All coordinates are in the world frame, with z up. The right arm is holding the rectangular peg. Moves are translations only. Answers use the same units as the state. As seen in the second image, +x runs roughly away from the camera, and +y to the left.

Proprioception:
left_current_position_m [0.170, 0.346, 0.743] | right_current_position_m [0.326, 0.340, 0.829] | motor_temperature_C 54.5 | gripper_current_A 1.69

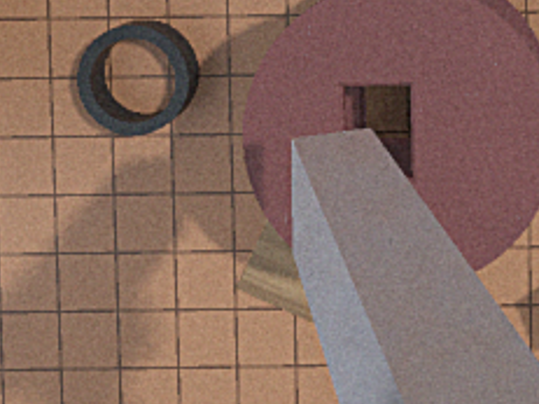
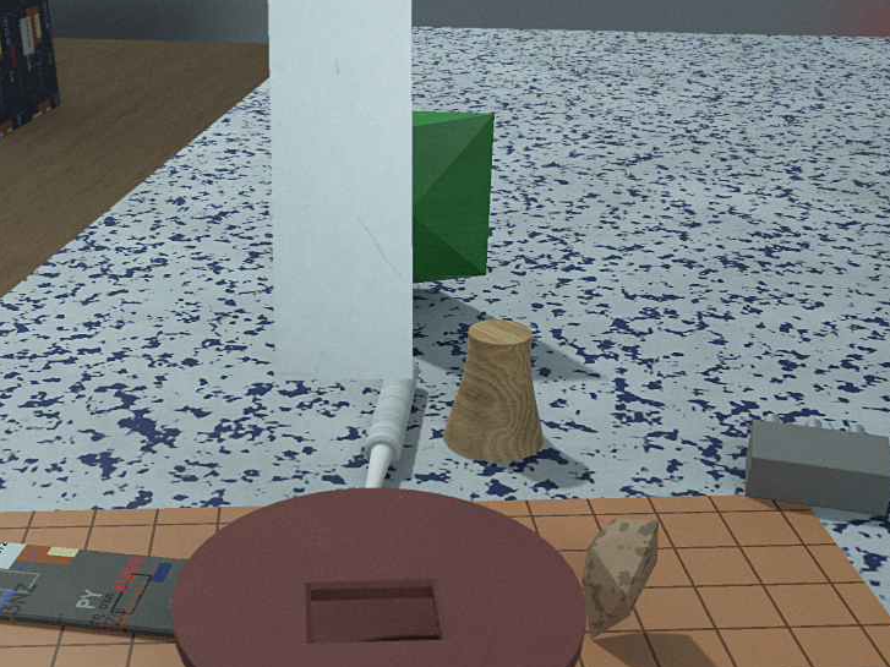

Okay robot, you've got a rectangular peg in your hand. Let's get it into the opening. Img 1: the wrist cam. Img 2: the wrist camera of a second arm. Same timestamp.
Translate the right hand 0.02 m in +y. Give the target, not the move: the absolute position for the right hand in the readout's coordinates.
[0.326, 0.360, 0.829]

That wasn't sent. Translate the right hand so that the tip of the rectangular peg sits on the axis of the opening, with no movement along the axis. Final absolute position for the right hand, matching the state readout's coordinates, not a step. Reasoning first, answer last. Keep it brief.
Now at [0.326, 0.340, 0.829]
Move by [0.001, -0.005, 0.000]
x: 0.326 + 0.001 = 0.327
y: 0.340 - 0.005 = 0.335
z: 0.829 + 0.000 = 0.829
=> [0.327, 0.335, 0.829]
